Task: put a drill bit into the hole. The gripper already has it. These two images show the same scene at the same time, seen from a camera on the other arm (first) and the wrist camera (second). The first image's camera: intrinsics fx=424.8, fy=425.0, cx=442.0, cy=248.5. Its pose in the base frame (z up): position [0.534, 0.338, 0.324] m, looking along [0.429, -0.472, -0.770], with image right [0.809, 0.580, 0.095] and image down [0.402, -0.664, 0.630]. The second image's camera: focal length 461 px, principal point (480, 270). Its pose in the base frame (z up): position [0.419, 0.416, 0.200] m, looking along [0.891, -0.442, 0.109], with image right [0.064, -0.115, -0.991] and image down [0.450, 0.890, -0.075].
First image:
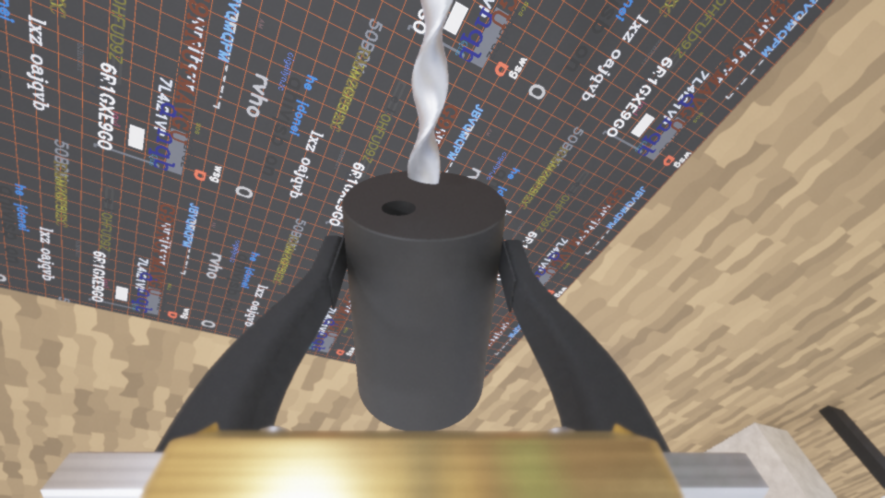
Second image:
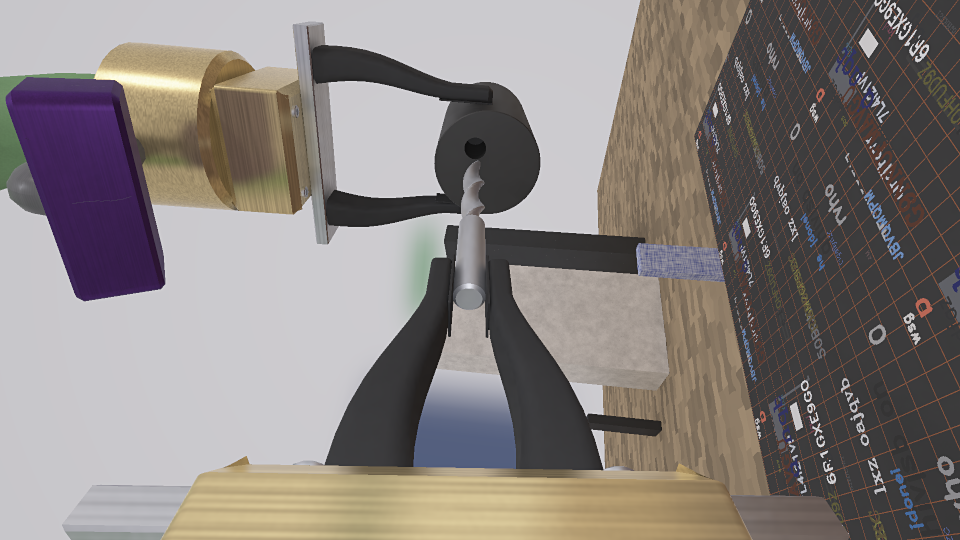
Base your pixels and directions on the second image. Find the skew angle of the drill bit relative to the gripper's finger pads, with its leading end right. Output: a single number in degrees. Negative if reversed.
1
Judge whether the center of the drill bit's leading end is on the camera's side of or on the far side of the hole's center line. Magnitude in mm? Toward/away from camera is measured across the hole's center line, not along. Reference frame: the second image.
far side, 6.4 mm
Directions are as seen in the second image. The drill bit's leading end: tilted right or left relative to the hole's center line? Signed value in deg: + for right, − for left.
1
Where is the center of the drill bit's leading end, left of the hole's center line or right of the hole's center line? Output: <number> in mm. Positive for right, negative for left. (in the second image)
-0.2
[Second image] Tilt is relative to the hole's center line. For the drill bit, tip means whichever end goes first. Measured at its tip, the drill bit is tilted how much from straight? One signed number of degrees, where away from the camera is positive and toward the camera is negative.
-3°
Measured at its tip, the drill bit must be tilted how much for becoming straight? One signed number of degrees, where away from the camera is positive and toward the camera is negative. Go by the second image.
+3°
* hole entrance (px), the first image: (398, 207)
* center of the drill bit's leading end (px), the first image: (423, 179)
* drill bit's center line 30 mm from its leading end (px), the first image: (432, 54)
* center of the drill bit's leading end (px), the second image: (474, 169)
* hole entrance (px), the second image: (475, 148)
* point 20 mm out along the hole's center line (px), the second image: (475, 163)
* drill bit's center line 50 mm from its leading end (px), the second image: (472, 227)
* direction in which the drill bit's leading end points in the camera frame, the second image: [0.01, -0.56, 0.83]
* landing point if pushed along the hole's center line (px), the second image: (474, 163)
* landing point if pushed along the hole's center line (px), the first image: (422, 208)
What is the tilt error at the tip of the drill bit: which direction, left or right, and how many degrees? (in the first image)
Left, 3°
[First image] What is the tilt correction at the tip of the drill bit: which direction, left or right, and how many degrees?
Right, 3°
